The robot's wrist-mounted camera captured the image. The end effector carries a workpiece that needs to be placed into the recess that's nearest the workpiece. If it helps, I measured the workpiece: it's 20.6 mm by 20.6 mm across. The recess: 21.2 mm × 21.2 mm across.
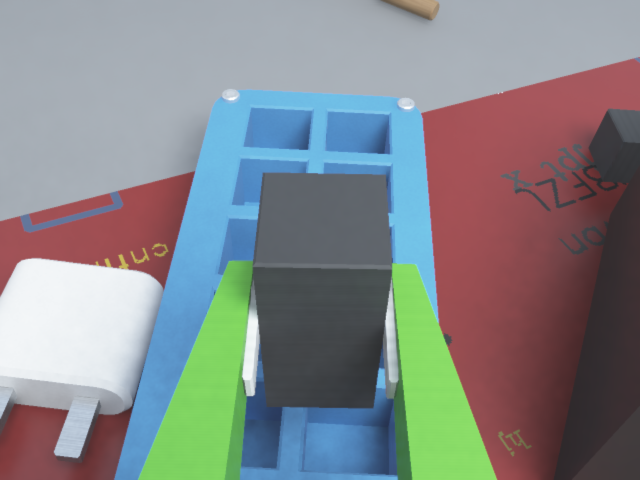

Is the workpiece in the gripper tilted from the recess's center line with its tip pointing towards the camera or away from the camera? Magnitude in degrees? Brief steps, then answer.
If it were straight, the workpiece would be seen about 32° from end-on
It's seen about 32° from end-on
Its back end leans 32 - 32 = 0°
So: 0°
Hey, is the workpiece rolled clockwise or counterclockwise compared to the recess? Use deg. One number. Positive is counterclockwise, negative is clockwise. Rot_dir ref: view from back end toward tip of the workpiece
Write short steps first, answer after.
Across its tip, its midline runs from [272, 362] to [369, 363]
Matched to the recess, that would run from [272, 360] to [369, 365]
So it's rolled about 2° counterclockwise
So: 2
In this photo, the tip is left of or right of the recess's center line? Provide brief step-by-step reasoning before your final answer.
Tip at [320, 362], recess at [351, 426]
Gap along the axis ≈ 24.1 mm
Pushed straight in, it lands at [318, 418]
Its miss has a component of 33.0 px left
Scale that way ≈ 4.37 px/mm
Offset = 33.0 / 4.37 = 7.6 mm
So: left
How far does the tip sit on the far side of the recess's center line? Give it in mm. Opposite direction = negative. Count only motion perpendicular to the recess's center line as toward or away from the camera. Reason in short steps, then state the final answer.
Tip at [320, 362], recess at [351, 426]
Gap along the axis ≈ 24.1 mm
Pushed straight in, it lands at [318, 418]
Its miss has a component of 4.4 px away from the camera
Scale that way ≈ 4.04 px/mm
Offset = 4.4 / 4.04 = 1.1 mm
So: 1.1
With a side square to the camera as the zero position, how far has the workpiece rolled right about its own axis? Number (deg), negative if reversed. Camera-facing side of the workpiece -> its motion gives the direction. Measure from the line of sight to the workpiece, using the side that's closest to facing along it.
0
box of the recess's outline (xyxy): [301, 382, 398, 474]
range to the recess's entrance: 16.0 cm
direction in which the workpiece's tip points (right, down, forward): [-0.01, 0.68, 0.74]
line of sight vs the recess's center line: 27°
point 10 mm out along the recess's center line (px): [353, 404]
